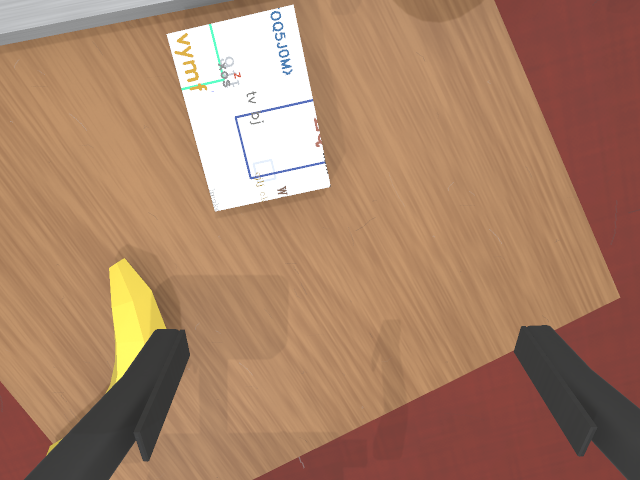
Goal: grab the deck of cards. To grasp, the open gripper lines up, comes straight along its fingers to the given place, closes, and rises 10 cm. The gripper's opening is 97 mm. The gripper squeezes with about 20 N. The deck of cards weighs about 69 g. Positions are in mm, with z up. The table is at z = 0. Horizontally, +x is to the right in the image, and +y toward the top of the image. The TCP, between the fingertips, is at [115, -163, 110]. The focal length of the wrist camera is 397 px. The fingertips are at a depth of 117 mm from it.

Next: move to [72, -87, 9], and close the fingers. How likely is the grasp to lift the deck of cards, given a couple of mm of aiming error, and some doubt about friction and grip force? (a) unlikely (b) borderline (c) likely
c

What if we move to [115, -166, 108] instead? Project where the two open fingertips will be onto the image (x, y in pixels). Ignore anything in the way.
[189, 349] and [513, 346]

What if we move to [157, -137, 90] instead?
[330, 242] and [622, 239]

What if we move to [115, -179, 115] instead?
[186, 402] and [518, 398]

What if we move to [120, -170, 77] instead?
[231, 318] and [487, 315]
